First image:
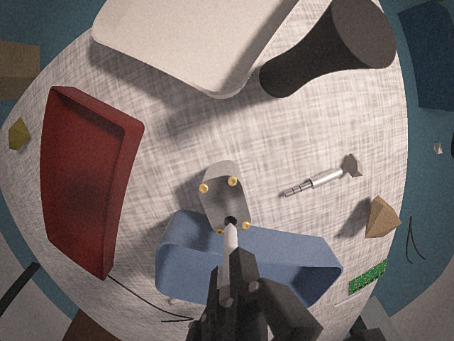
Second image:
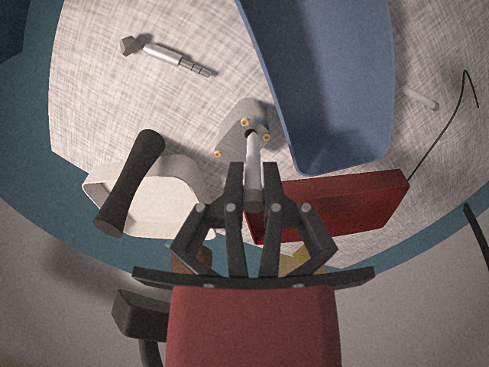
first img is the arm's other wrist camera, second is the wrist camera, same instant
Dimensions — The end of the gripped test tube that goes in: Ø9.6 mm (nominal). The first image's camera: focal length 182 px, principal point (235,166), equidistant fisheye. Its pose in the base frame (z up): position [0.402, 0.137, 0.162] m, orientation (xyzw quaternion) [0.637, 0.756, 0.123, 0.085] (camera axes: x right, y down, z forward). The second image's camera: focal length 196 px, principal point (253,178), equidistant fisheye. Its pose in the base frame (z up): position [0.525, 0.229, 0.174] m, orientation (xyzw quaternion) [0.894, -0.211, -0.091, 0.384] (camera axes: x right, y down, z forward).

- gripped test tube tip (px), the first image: (230,224)
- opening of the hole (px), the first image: (230,221)
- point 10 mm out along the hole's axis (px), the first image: (230,229)
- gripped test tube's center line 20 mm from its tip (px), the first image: (230,240)
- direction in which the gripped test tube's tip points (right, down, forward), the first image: [-0.03, -0.29, 0.96]
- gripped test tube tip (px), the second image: (253,133)
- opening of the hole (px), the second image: (251,134)
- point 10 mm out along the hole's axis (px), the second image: (251,141)
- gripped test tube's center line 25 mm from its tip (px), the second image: (253,152)
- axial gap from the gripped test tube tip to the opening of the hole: 0.0002 m
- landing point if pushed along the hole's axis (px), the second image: (253,133)
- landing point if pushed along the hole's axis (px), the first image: (230,224)

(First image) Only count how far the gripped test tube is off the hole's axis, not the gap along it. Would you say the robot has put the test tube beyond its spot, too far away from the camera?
Yes

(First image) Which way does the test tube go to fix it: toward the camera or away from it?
Toward the camera, 2.4 mm.
